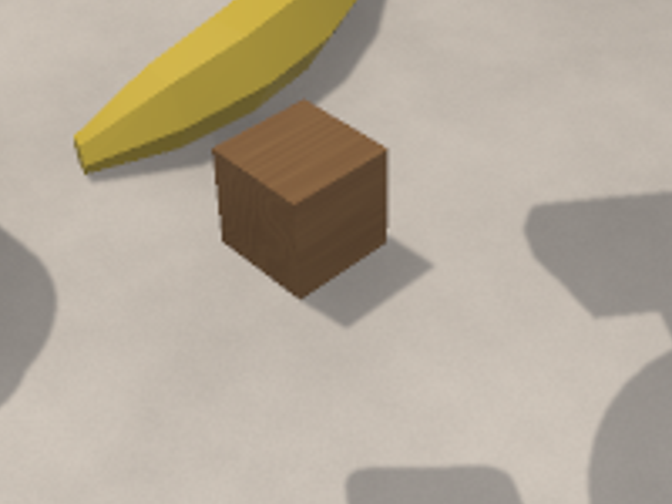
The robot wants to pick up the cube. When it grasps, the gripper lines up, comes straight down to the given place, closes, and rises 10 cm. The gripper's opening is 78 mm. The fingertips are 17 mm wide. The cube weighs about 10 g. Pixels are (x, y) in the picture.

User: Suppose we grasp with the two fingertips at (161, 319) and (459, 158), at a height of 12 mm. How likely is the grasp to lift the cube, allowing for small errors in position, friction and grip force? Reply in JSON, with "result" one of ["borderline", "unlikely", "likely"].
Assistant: {"result": "likely"}
